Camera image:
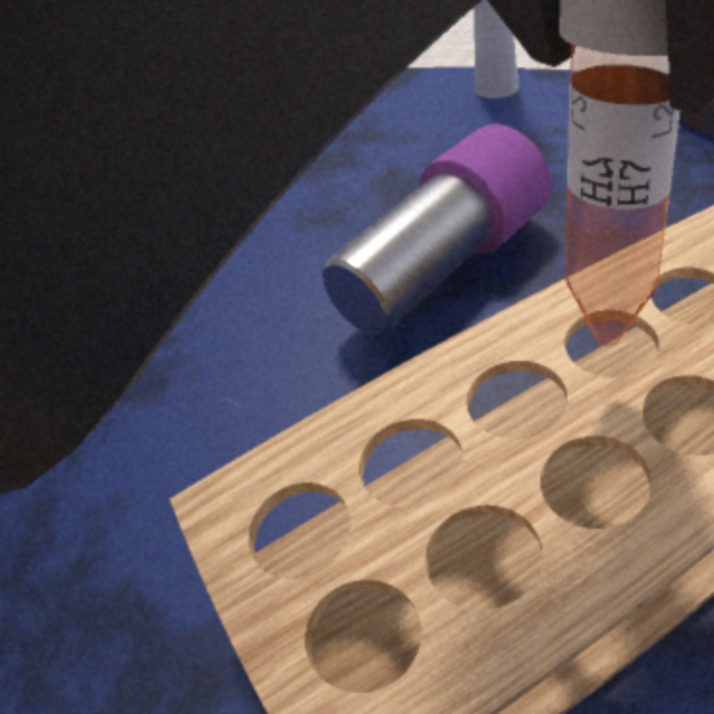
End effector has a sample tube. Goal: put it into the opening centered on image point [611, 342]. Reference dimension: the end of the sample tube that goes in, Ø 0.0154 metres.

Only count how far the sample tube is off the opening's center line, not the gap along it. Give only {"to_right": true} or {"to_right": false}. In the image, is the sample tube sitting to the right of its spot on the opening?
{"to_right": false}
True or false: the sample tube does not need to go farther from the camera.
False
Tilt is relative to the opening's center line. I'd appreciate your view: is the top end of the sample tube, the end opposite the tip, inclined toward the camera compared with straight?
No
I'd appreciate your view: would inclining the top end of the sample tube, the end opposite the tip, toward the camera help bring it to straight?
Yes
